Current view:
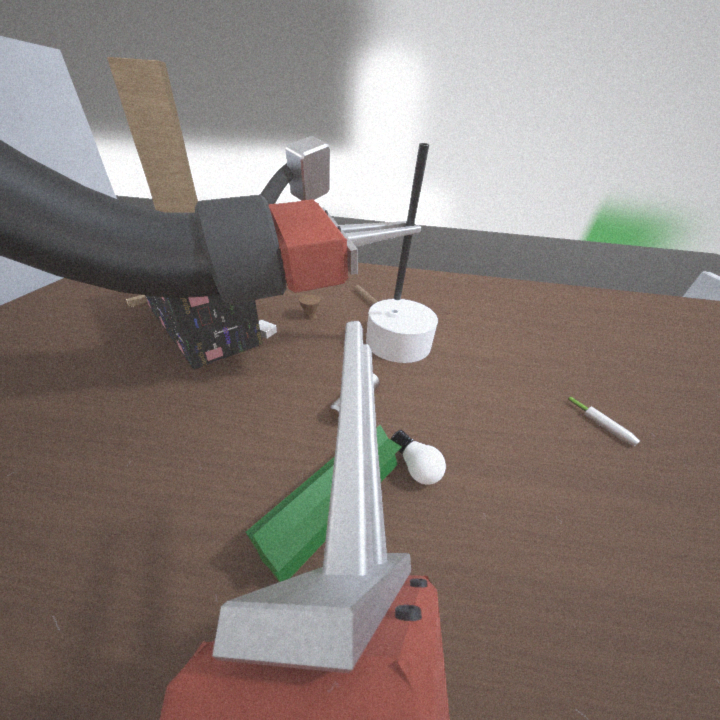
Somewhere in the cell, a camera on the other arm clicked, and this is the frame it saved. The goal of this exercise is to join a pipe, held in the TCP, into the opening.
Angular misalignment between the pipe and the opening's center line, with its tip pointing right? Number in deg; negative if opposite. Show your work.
Tip at (397, 298)
50 mm back along its center line: (405, 253)
If it were straight, that would be at (404, 249)
The difference has a component of 1.1 px right
At about 1.09 px/mm, that's 1.1 / 1.09 = 1.0 mm
Its rear end leans asin(1.0 / 50) = 1° that way, so its tip points left
Answer: -1

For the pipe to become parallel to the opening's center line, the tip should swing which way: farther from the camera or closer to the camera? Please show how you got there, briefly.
If it were straight, the pipe would be seen about 65° from end-on
It's seen about 54° from end-on
Its rear end leans 65 - 54 = 11° closer to the camera, so its tip points farther from the camera
Answer: Closer

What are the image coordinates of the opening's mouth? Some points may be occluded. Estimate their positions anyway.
(394, 311)

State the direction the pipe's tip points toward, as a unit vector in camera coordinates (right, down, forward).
[-0.05, 0.67, 0.74]

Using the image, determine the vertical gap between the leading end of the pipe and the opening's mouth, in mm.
15.6 mm

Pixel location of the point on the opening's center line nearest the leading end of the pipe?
(396, 298)

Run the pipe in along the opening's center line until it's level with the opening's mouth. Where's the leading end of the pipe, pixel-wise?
(395, 311)
